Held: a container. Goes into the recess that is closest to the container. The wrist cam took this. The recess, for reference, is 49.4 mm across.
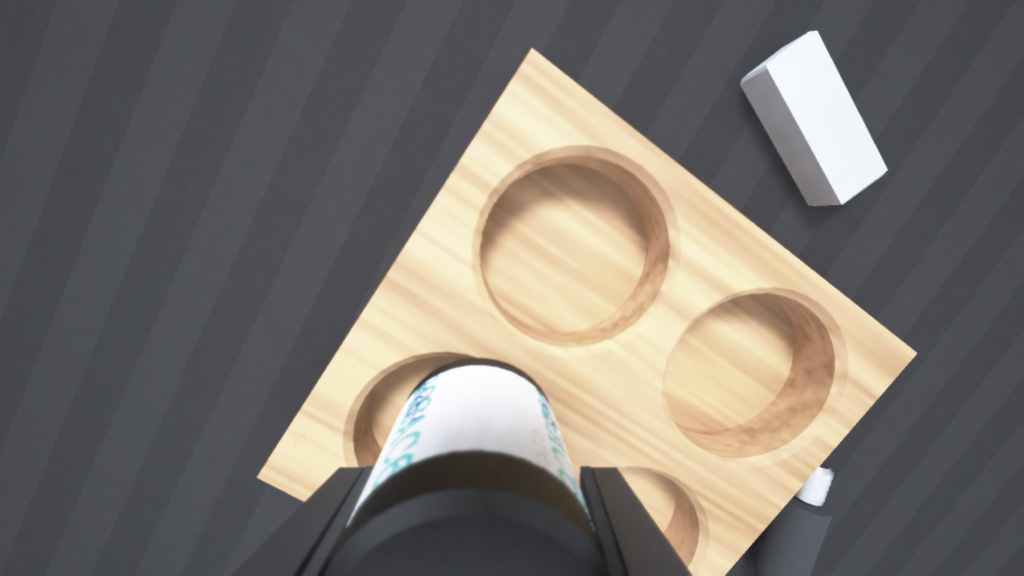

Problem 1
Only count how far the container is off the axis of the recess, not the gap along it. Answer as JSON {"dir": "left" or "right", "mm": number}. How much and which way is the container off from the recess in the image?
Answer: {"dir": "right", "mm": 8}
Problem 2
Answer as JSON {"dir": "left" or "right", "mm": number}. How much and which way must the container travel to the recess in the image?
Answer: {"dir": "left", "mm": 8}
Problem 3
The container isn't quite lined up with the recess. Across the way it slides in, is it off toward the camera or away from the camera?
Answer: toward
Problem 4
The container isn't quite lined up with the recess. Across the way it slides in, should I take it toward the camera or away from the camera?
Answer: away
